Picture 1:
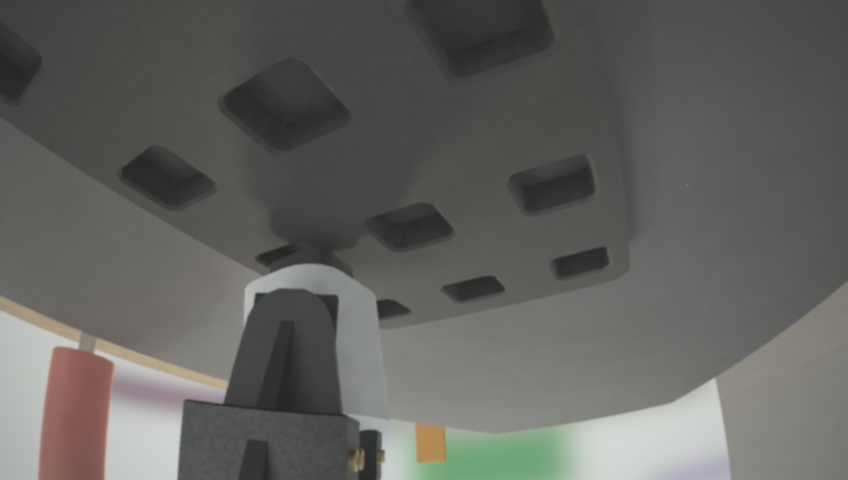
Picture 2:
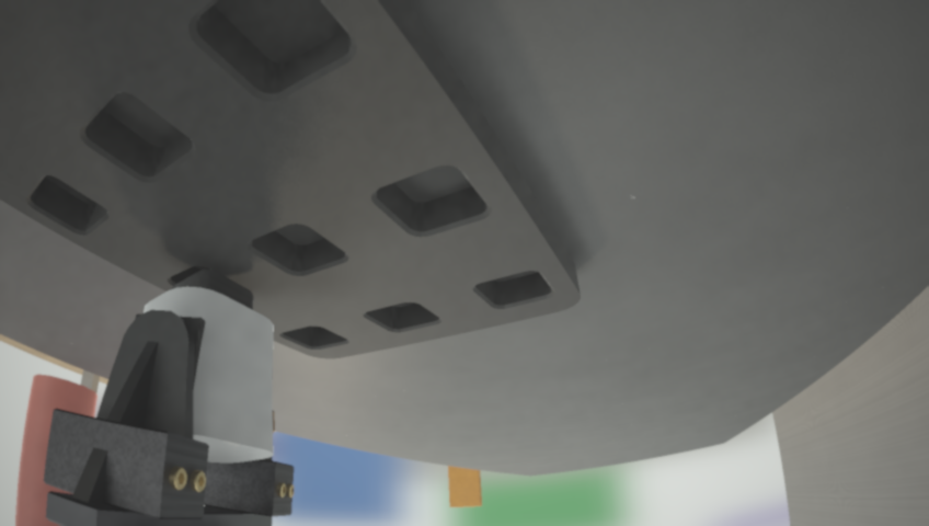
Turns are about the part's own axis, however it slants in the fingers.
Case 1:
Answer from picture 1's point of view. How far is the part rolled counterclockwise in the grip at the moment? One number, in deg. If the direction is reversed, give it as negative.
25
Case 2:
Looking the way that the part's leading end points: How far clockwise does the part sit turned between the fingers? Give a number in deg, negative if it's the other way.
-25
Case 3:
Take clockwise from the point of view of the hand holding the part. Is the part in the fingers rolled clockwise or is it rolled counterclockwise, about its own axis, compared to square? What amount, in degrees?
25° counterclockwise
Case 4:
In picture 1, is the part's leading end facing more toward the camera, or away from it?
away
